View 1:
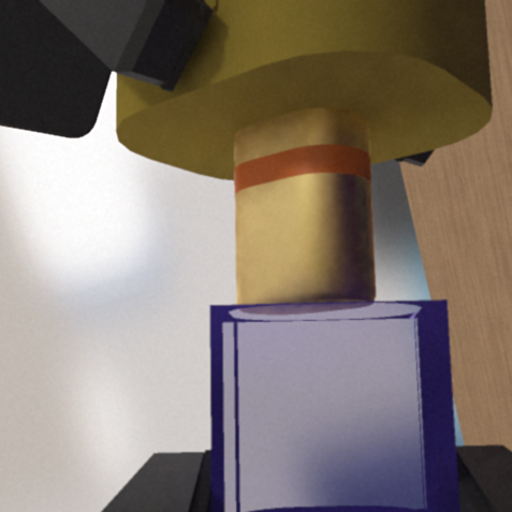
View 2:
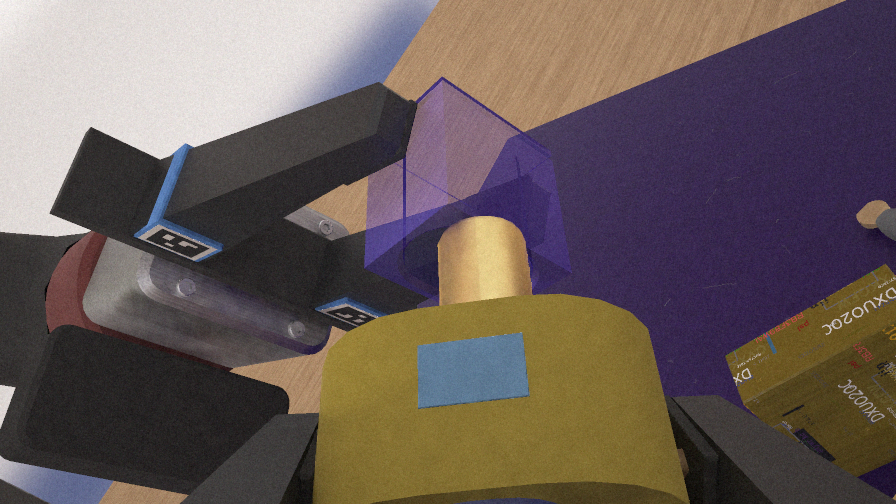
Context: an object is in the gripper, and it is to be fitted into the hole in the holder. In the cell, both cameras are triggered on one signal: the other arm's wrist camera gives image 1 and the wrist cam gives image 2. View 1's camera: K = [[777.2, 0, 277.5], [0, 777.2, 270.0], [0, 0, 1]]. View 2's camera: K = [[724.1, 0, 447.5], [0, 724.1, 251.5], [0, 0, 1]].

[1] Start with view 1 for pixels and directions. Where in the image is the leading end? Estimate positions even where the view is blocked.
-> (304, 307)
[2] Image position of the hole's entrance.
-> (323, 312)
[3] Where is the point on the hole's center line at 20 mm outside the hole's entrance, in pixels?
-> (319, 171)
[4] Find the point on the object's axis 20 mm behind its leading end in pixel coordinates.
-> (301, 174)
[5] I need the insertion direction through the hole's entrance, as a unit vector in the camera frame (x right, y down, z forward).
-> [0.02, 0.99, -0.17]
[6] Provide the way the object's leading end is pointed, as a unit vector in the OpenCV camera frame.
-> [0.02, 0.99, -0.17]
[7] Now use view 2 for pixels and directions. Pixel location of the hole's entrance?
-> (469, 270)
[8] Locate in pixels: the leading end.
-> (484, 255)
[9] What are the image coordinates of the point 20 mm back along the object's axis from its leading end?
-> (493, 361)
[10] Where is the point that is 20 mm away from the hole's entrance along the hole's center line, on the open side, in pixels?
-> (476, 372)
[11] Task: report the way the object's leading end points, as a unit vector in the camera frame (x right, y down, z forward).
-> [-0.04, -0.79, 0.61]
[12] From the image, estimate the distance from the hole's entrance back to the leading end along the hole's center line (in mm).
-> 1.4
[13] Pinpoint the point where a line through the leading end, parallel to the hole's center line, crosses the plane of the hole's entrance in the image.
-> (483, 248)
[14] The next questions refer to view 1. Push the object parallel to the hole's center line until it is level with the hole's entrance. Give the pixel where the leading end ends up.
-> (305, 317)
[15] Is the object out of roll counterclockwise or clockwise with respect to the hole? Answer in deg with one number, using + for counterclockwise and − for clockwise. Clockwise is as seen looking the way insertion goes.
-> -38
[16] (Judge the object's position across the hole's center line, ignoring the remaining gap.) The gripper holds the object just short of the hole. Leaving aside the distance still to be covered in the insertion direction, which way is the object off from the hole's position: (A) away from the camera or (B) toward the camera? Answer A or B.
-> A
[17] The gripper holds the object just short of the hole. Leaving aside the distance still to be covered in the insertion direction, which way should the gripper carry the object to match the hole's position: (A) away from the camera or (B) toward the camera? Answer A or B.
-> B
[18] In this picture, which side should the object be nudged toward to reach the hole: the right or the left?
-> It should be nudged toward the right.
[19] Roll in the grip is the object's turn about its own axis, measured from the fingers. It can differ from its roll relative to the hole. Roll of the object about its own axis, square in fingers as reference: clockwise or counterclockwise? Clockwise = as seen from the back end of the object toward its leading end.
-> counterclockwise
